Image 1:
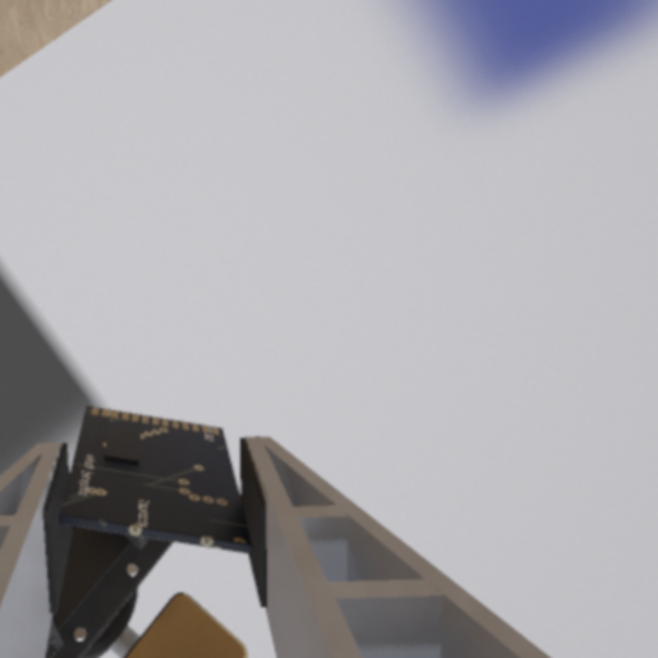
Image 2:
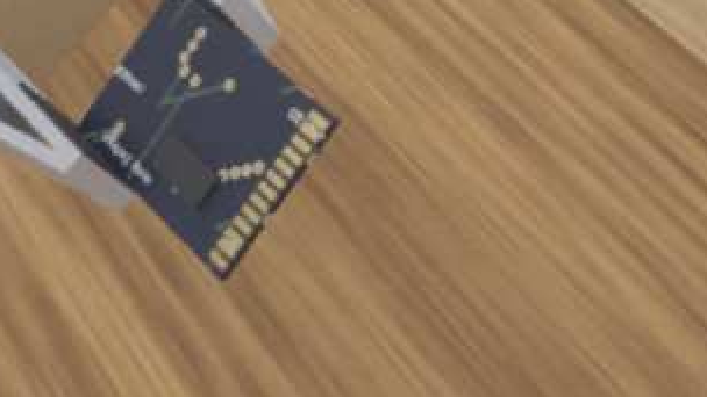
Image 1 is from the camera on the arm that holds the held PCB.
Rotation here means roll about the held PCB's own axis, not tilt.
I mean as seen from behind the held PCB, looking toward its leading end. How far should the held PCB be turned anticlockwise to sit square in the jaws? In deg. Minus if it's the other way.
+12
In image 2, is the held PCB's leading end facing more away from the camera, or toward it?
Toward
